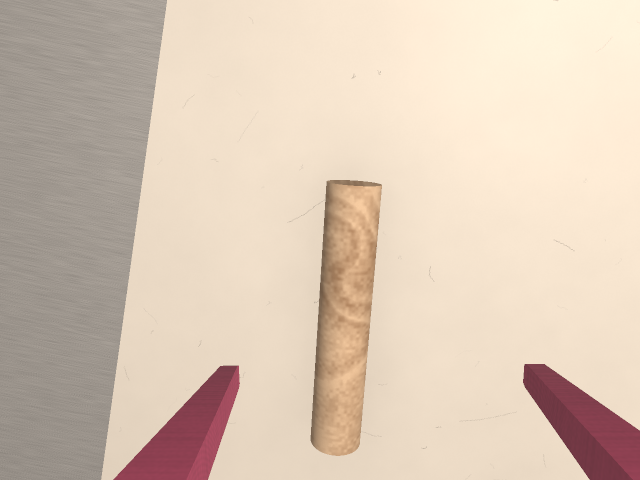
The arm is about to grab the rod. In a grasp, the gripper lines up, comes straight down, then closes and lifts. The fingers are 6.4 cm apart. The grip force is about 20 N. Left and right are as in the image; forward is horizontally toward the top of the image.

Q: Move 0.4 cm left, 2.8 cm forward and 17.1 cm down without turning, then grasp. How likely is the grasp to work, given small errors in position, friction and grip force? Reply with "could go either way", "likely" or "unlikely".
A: could go either way

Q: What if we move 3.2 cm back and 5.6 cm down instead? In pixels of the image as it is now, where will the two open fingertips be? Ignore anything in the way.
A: (271, 382) and (455, 381)

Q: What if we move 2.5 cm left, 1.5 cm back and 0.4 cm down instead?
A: (140, 423) and (404, 422)
